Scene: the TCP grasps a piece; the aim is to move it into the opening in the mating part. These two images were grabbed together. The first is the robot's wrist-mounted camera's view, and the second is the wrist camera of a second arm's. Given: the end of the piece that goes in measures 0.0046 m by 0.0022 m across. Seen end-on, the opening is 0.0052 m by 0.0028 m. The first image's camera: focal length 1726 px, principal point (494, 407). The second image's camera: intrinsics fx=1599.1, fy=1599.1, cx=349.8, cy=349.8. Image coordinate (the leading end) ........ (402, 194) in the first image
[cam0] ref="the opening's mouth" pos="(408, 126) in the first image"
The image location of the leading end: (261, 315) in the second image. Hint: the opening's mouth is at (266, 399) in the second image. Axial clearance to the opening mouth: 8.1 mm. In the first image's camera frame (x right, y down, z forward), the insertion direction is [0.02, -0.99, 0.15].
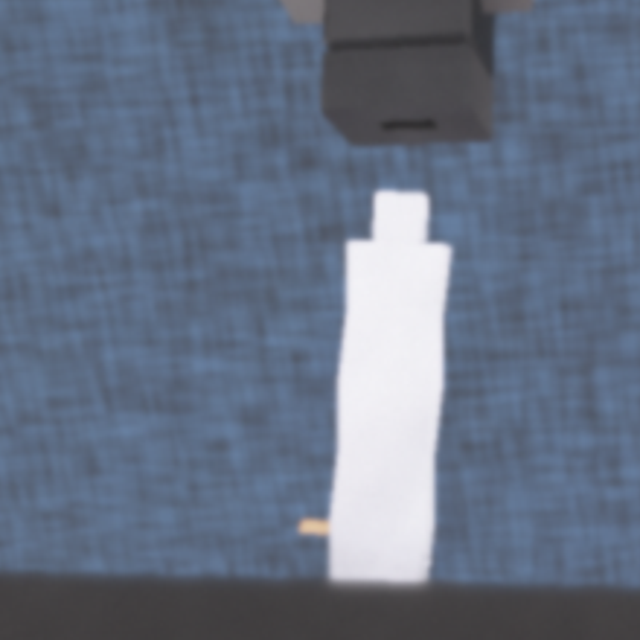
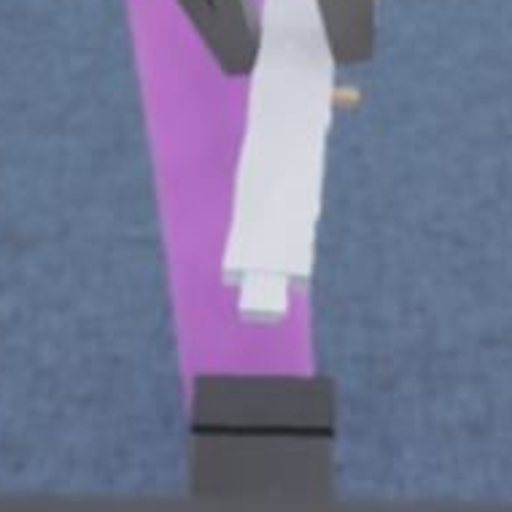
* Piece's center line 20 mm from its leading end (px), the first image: (389, 401)
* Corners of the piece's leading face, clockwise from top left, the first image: (376, 191), (422, 193), (428, 196), (382, 195)
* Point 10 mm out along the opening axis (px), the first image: (405, 224)
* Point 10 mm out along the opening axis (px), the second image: (269, 317)
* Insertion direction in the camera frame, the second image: [-0.01, 0.90, -0.44]
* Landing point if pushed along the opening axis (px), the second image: (258, 383)
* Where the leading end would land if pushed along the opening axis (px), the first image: (404, 112)
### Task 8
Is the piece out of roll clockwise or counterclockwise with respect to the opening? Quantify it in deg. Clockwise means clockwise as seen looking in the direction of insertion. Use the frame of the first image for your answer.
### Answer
Unclear from this view: probably between 15 degrees clockwise and 14 degrees counterclockwise. A closer look or another angle would help.
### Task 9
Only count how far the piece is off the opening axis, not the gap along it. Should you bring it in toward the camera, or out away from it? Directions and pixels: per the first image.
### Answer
Out away from it
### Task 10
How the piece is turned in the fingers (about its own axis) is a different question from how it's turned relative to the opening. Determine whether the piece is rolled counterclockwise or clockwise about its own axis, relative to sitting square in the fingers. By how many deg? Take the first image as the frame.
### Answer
Unclear from this view: probably between 10 degrees clockwise and 19 degrees counterclockwise. A closer look or another angle would help.
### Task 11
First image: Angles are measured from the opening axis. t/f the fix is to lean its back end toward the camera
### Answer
true
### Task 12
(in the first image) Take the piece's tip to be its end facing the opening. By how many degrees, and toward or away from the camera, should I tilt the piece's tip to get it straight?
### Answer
9 degrees, away from the camera.
